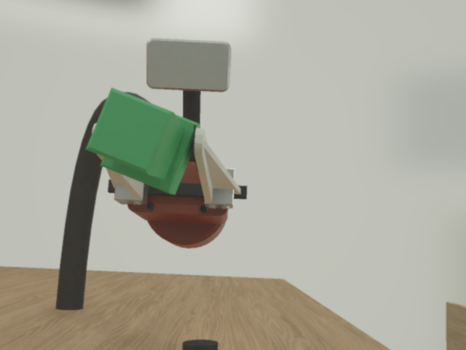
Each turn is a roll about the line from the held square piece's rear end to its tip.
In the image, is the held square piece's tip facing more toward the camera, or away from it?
toward
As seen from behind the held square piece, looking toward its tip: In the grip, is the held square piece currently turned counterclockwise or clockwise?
counterclockwise
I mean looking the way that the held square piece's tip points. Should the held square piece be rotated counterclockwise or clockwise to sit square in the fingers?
clockwise
